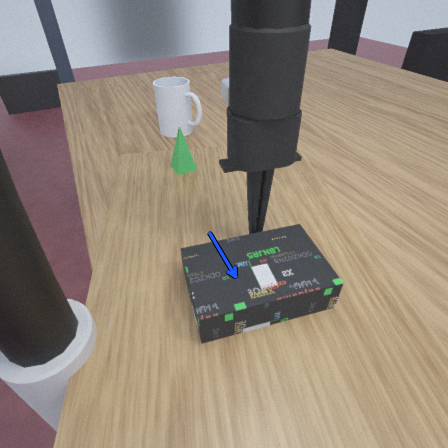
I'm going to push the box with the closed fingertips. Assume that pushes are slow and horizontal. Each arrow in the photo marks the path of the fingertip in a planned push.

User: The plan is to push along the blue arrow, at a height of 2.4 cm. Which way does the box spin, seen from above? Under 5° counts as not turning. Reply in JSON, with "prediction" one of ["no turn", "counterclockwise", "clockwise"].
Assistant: {"prediction": "counterclockwise"}
